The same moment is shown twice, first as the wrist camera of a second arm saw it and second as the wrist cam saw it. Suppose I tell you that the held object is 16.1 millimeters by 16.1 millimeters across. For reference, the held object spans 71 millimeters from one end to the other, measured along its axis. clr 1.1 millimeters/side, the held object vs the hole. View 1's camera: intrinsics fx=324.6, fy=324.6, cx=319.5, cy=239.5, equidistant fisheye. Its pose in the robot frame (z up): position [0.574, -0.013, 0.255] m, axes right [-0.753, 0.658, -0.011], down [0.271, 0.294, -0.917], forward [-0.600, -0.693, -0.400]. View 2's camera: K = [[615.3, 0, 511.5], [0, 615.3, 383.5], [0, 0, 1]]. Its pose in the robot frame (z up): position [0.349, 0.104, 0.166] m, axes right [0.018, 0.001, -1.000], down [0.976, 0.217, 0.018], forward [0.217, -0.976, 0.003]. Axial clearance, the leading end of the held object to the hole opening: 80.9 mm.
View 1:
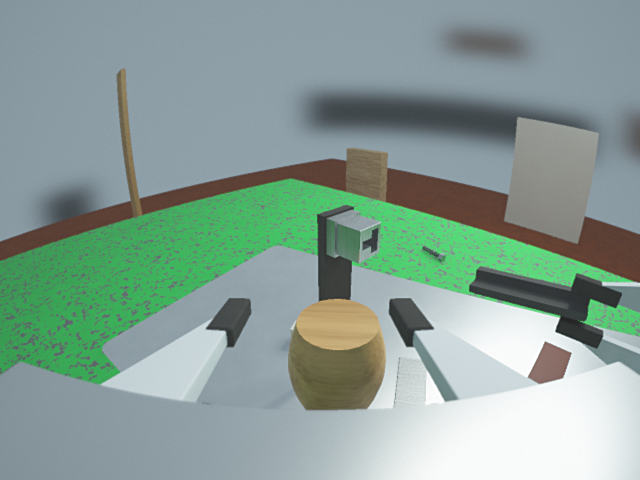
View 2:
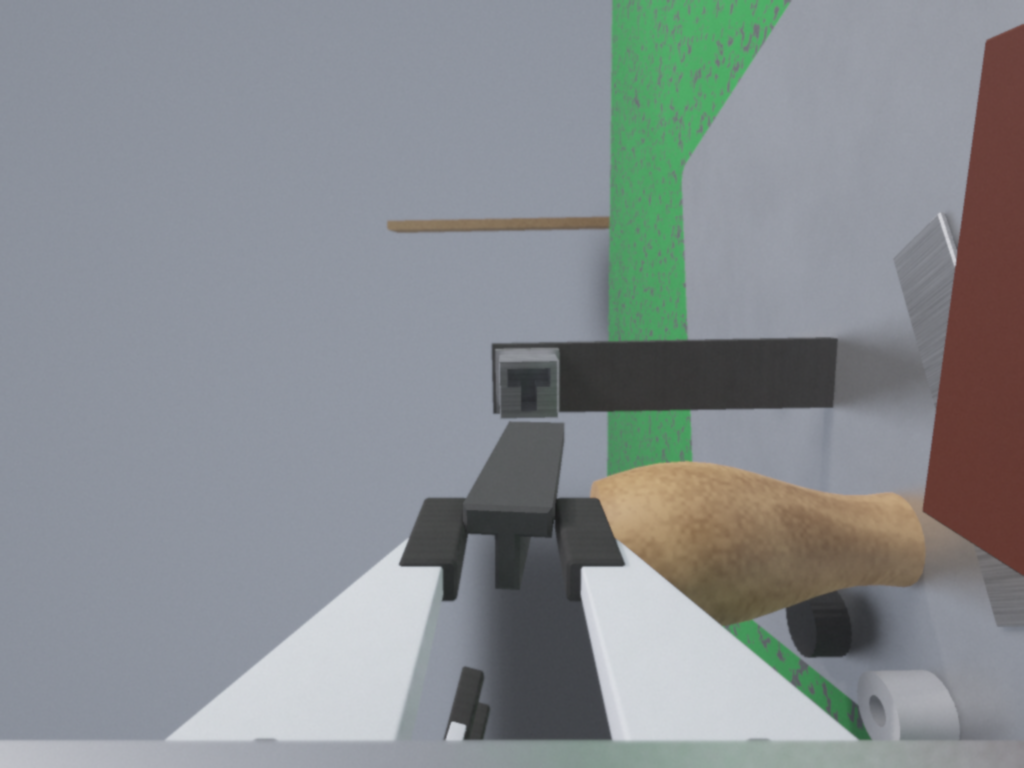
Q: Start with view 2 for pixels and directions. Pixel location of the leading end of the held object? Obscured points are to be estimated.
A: (536, 448)
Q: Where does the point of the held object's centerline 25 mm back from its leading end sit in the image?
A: (529, 473)
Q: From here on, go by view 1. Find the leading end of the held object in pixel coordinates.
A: (473, 282)
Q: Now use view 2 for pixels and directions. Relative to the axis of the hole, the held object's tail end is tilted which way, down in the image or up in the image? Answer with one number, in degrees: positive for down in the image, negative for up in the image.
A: 0
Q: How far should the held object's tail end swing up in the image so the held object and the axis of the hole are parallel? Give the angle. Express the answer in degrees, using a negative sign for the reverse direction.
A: 0
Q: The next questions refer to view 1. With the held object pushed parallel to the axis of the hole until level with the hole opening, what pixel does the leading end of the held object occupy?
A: (367, 243)
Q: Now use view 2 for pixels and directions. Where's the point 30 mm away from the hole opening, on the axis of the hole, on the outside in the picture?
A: (531, 403)
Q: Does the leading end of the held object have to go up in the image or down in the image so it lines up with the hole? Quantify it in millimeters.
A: 3.1 mm up
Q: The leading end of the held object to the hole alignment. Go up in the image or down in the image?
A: Up
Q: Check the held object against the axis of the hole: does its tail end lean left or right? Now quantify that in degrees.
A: 7° left
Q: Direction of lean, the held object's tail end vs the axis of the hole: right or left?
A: Left
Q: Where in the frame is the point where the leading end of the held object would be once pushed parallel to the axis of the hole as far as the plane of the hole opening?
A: (529, 397)
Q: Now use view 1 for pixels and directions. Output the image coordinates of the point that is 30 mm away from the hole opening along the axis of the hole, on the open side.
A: (405, 255)
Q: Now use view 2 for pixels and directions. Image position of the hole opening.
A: (528, 390)
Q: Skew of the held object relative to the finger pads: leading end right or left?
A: Right
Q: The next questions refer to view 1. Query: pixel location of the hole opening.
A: (370, 242)
